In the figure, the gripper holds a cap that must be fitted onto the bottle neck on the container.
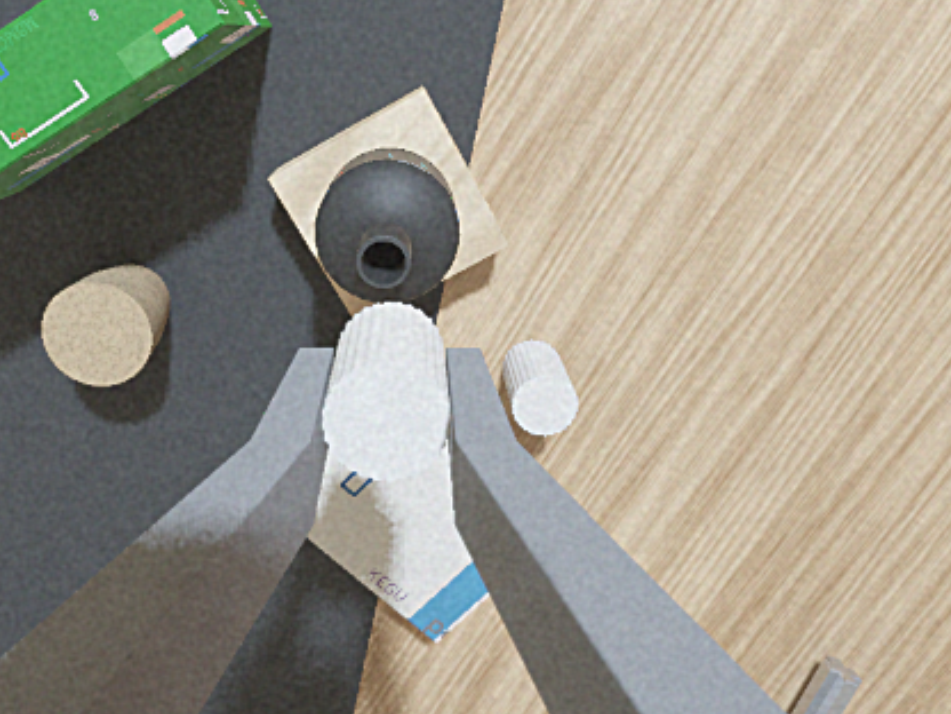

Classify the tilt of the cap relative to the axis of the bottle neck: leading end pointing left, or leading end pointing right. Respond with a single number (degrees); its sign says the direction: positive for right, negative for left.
-0.1
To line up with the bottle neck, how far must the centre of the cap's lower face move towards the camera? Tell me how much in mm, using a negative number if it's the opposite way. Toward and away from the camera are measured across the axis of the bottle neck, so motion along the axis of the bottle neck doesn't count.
5
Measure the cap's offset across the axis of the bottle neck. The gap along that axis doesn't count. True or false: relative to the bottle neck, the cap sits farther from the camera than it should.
True
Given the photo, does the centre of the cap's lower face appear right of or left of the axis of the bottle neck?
Right
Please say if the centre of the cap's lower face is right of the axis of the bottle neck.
Yes
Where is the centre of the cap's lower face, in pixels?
(391, 352)
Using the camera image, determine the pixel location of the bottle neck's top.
(383, 262)
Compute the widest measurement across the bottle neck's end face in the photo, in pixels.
55 px
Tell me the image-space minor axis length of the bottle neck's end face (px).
53 px
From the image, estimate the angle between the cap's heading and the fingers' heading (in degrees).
1.6°
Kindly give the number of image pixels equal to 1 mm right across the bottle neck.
5.0
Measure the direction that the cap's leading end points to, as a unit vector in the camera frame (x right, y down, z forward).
[-0.01, -0.22, 0.98]
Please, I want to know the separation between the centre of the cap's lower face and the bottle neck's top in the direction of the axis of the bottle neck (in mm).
33 mm
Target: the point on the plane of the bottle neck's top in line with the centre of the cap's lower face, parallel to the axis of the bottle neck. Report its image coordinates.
(395, 290)
